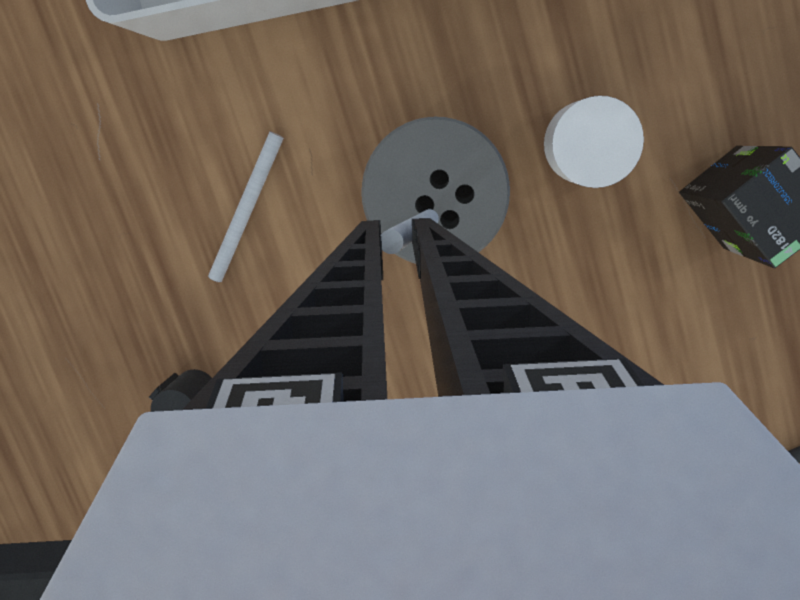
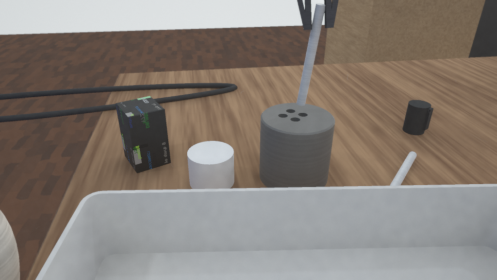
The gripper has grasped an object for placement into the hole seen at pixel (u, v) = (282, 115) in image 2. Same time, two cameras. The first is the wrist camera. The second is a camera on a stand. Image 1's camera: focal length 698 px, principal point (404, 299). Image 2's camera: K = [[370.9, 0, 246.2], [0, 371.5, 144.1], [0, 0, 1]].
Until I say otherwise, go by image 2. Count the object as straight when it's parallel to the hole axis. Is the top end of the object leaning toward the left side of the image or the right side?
Right side

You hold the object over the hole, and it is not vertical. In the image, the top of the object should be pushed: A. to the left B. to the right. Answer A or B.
A

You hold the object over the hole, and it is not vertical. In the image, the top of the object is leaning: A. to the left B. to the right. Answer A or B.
B

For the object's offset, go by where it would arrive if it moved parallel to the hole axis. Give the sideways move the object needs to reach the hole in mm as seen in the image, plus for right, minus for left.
-13 mm

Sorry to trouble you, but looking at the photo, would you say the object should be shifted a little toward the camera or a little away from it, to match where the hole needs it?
toward
